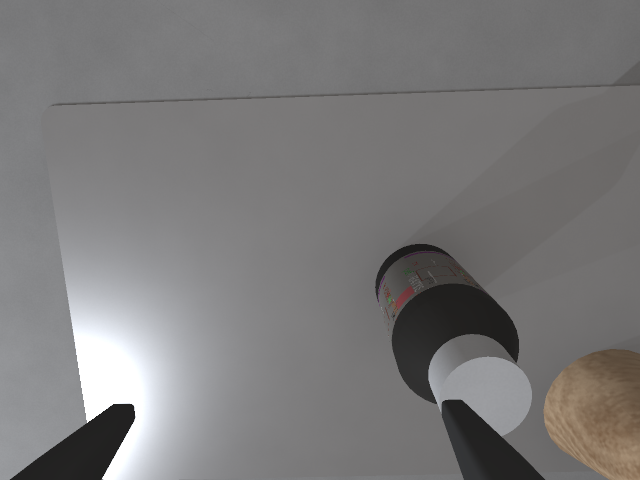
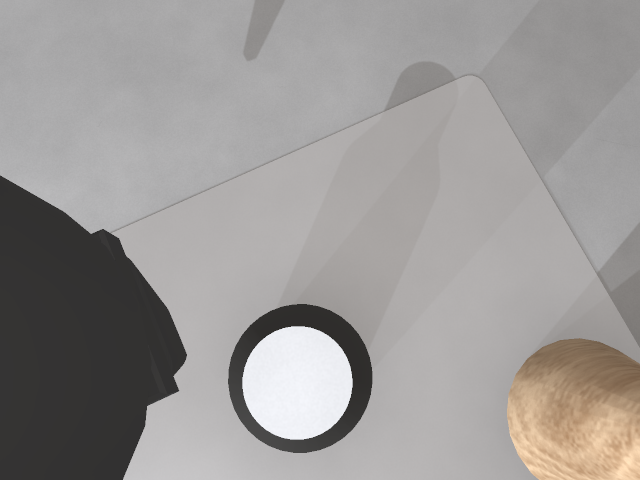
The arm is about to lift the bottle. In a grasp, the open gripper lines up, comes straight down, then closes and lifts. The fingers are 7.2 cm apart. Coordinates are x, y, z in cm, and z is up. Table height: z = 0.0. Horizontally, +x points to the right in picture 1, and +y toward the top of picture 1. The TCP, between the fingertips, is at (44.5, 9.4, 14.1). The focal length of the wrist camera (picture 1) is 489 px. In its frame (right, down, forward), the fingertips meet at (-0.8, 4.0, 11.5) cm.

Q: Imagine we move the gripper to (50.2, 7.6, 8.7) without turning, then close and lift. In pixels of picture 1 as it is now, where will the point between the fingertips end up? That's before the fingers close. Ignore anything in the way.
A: (464, 369)

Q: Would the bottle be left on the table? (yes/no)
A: no

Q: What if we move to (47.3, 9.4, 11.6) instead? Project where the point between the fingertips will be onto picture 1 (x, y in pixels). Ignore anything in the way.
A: (394, 362)

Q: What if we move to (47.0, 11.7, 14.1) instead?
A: (398, 318)
